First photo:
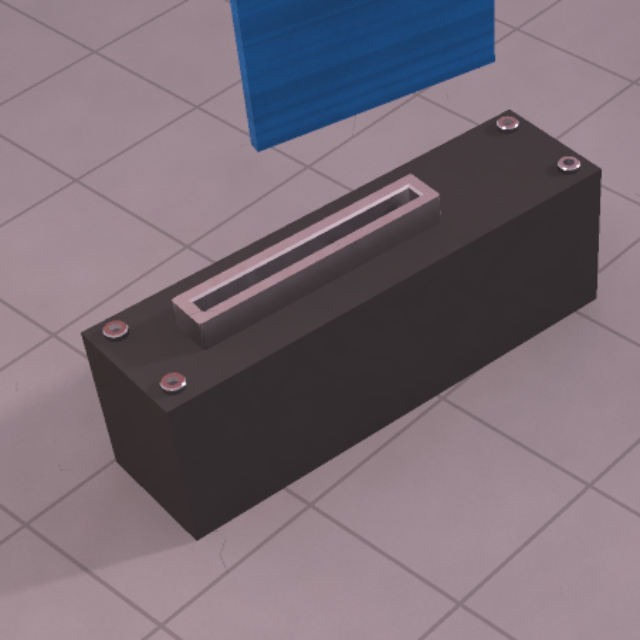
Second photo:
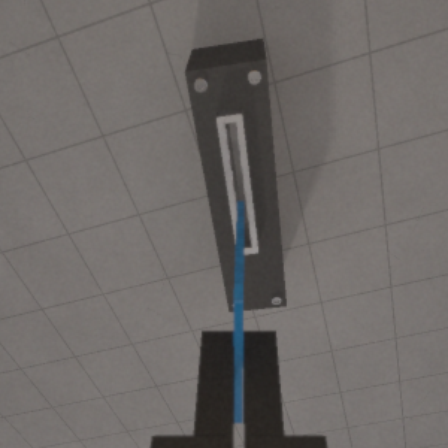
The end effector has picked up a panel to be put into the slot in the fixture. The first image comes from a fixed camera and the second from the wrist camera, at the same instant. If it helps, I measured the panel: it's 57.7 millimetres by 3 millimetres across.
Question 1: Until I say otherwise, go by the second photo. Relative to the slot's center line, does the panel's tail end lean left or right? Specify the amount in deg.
0°

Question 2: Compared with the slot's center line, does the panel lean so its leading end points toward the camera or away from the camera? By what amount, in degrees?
0°

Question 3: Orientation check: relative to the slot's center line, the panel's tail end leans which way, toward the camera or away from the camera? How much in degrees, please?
0°

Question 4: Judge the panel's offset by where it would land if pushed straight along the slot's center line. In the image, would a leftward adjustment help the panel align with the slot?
Yes

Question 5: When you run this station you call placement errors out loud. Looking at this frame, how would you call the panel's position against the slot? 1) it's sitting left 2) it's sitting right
2

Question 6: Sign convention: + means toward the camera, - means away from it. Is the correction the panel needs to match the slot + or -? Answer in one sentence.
The correction is +.

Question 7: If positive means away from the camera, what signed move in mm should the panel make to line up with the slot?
-19.6 mm

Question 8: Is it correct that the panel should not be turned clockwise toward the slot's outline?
Yes

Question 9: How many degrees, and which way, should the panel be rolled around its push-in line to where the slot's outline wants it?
8° counterclockwise.

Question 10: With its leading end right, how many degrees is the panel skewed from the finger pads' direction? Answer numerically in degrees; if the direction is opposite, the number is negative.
1
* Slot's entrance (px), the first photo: [310, 245]
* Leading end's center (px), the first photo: [376, 102]
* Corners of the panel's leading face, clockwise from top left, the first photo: [251, 145], [487, 56], [494, 62], [258, 153]
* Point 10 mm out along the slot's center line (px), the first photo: [305, 208]
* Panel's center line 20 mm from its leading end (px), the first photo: [370, 17]
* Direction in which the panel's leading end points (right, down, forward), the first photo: [0.00, 0.65, 0.76]
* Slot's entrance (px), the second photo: [239, 191]
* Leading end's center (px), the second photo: [240, 262]
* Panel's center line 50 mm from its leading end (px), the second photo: [239, 337]
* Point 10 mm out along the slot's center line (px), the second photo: [239, 201]
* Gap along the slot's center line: 28.3 mm
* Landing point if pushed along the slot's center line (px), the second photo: [240, 231]
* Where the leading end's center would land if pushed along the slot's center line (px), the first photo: [385, 212]
